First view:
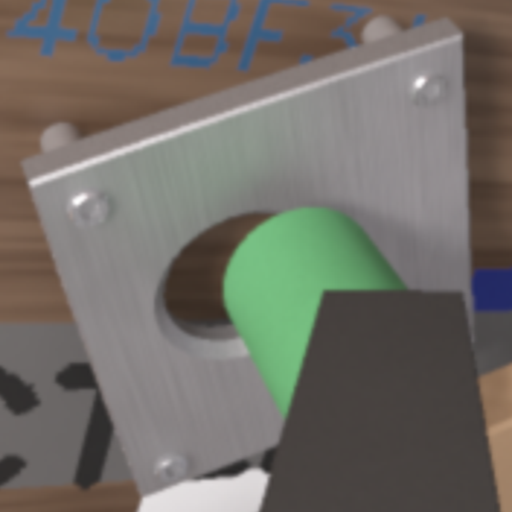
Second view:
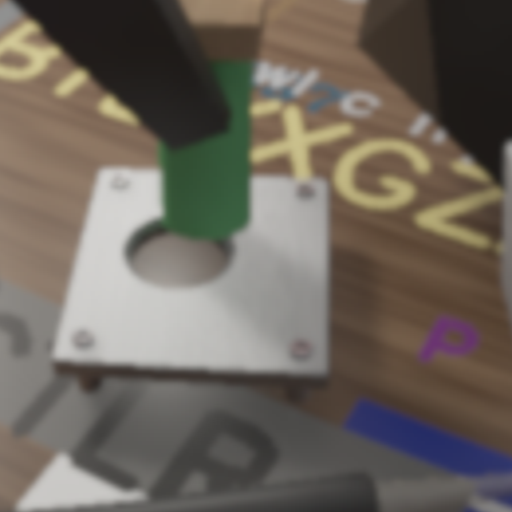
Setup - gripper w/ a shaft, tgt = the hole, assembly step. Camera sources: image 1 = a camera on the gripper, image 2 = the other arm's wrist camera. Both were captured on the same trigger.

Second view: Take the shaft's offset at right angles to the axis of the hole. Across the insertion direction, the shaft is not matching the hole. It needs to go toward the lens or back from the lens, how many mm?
Toward the lens, 3.6 mm.

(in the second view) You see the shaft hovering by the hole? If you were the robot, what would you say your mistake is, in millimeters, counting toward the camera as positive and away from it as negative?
-3.6 mm

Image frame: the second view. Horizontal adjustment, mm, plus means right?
-6.1 mm

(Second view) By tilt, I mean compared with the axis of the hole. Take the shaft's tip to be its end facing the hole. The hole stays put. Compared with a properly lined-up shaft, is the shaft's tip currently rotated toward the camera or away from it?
The tip is rotated 10° toward the camera.
